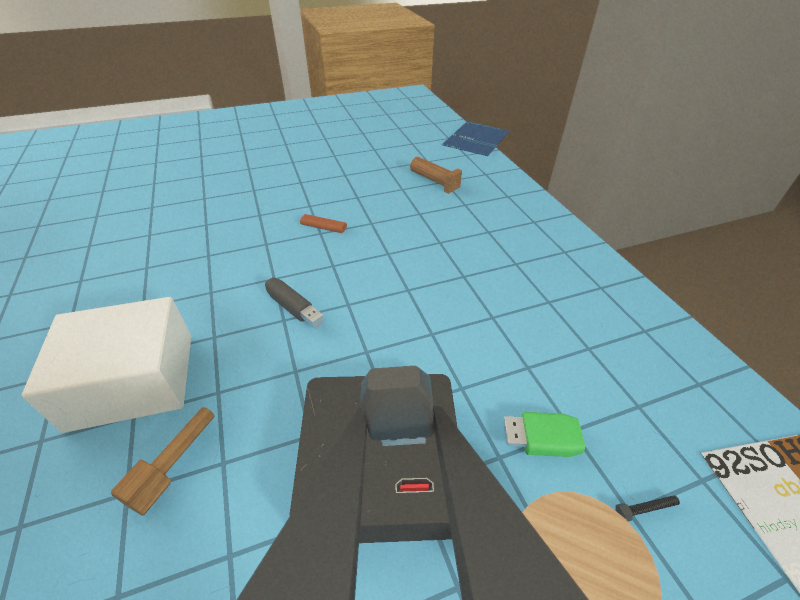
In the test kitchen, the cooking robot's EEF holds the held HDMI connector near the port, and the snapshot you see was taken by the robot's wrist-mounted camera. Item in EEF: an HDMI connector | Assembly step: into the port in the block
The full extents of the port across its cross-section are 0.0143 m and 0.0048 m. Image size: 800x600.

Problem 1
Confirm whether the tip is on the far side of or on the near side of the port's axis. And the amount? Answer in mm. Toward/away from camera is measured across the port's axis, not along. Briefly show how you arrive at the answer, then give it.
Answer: Tip at [404, 438], port at [414, 485]
Gap along the axis ≈ 41.0 mm
Pushed straight in, it lands at [402, 489]
Its miss has a component of 4.9 px to the near side
Scale that way ≈ 2.53 px/mm
Offset = 4.9 / 2.53 = 1.9 mm
Final answer: near side, 1.9 mm
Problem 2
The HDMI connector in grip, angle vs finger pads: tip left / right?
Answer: right
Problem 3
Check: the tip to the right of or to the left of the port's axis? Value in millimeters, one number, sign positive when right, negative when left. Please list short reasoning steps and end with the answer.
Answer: Tip at [404, 438], port at [414, 485]
Gap along the axis ≈ 41.0 mm
Pushed straight in, it lands at [402, 489]
Its miss has a component of 11.7 px left
Scale that way ≈ 2.51 px/mm
Offset = 11.7 / 2.51 = 4.7 mm
Final answer: -4.7
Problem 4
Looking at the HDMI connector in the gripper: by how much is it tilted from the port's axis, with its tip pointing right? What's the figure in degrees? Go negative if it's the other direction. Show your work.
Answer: Tip at [404, 438]
30 mm back along its center line: [395, 386]
If it were straight, that would be at [405, 386]
The difference has a component of 10.1 px left
At about 3.54 px/mm, that's 10.1 / 3.54 = 2.9 mm
Its upper end leans asin(2.9 / 30) = 6° that way, so its tip points right
Final answer: +6
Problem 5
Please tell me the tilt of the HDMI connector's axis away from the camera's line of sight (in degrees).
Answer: 28°
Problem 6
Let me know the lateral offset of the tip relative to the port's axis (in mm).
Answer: 5.0 mm
